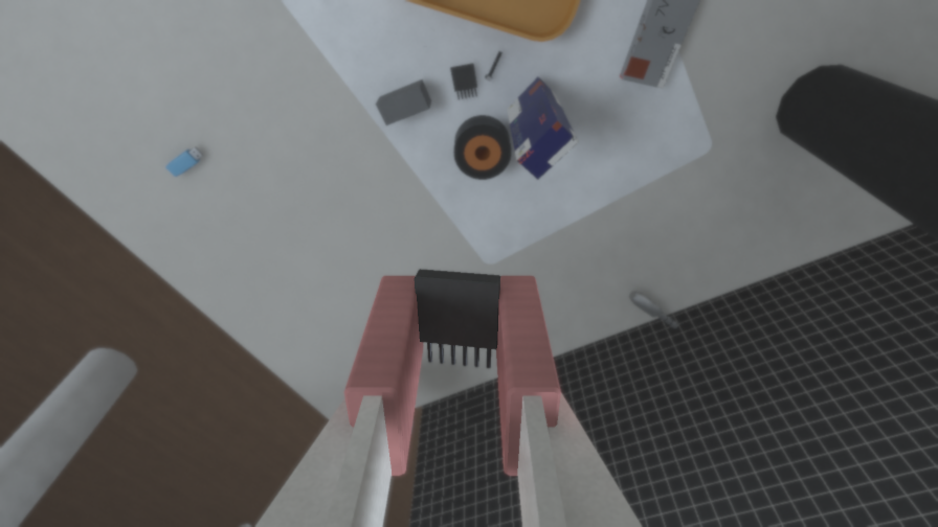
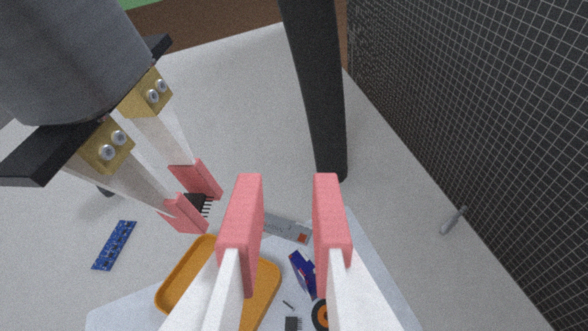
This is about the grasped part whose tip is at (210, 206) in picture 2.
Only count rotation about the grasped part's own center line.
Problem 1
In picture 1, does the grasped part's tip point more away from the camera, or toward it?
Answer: away

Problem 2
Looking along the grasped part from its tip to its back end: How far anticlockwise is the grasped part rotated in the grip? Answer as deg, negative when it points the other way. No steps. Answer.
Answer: 9

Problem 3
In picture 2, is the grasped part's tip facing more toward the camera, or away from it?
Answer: toward
